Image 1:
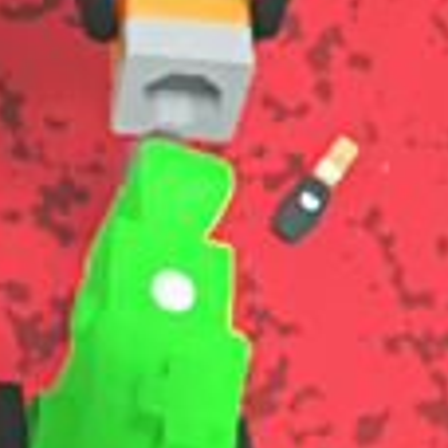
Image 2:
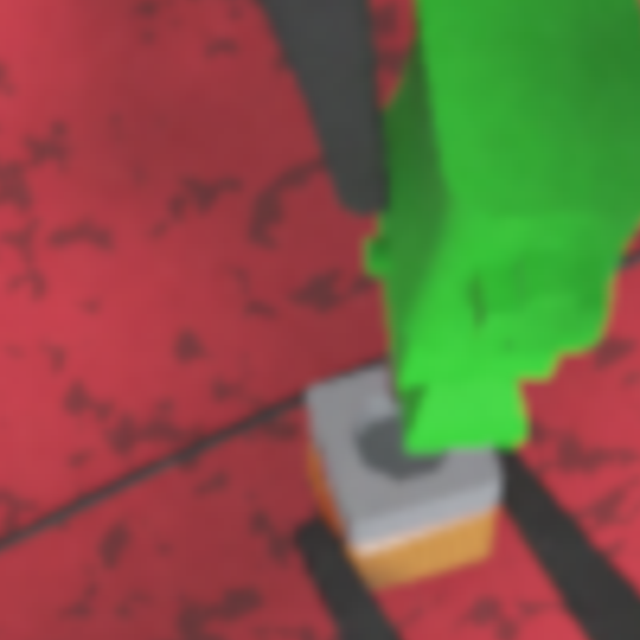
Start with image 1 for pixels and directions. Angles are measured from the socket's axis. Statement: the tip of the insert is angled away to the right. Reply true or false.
true

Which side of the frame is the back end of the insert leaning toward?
Left

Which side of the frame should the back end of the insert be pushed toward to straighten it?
Right

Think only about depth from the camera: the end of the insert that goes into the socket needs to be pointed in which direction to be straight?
Toward the camera

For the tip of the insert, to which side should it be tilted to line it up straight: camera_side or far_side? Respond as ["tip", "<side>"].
["tip", "camera_side"]

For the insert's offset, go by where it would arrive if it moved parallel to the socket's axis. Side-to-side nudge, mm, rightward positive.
2.8 mm

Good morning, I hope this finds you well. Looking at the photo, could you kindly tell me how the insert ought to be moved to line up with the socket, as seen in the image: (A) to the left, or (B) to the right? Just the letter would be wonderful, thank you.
B
